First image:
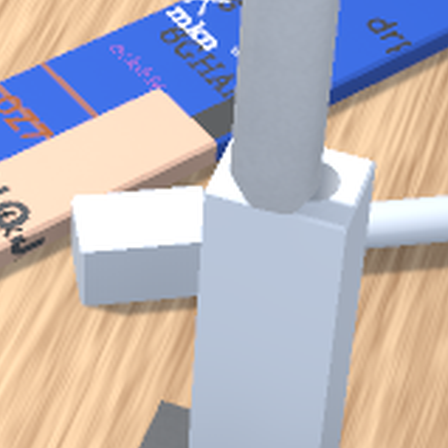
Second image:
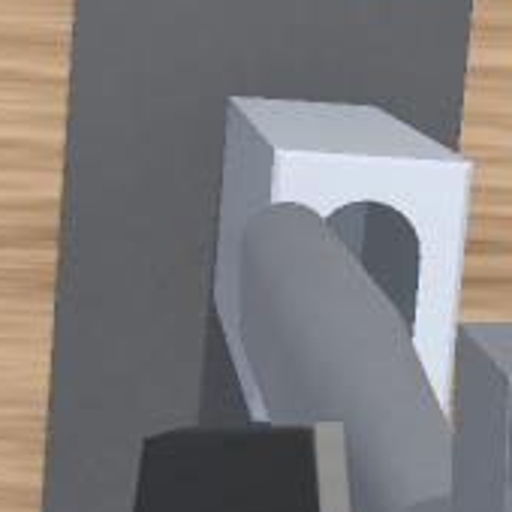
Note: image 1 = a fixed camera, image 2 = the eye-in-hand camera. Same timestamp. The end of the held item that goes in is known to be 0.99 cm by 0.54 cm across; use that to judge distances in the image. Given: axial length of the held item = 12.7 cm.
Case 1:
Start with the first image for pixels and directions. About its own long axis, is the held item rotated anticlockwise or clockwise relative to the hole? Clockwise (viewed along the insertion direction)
anticlockwise
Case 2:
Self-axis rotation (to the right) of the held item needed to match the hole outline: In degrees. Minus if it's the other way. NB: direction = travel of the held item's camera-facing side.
-3.9
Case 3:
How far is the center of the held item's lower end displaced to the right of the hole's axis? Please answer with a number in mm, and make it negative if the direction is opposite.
-1.7
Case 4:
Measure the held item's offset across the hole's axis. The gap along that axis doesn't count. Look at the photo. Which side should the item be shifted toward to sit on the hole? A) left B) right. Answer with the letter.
B
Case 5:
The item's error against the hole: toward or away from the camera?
Toward
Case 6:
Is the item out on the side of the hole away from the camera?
No
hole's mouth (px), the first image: x=291, y=174
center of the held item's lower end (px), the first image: x=272, y=201
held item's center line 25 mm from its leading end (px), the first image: x=288, y=28
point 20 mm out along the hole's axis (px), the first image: x=304, y=38
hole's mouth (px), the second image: x=361, y=294
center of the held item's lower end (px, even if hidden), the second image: x=281, y=279
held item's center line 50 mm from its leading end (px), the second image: x=356, y=418
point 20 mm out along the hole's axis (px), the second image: x=396, y=340
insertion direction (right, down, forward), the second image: [0.00, -0.23, 0.97]
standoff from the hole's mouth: 0.1 mm
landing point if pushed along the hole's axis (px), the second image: x=281, y=278
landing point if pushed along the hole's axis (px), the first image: x=272, y=202
